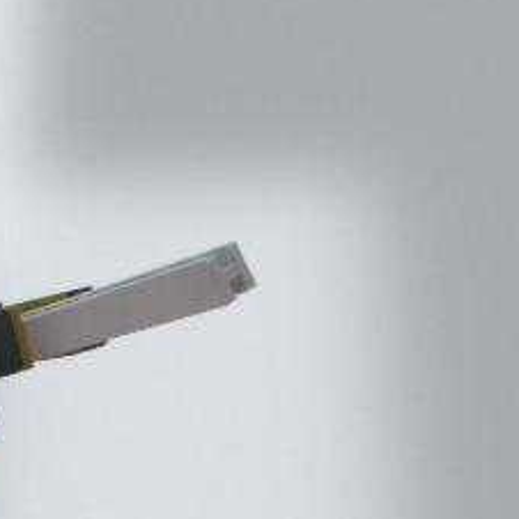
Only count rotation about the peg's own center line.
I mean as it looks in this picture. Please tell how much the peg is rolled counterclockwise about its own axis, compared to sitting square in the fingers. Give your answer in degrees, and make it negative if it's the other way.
13
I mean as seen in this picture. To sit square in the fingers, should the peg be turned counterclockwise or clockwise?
clockwise
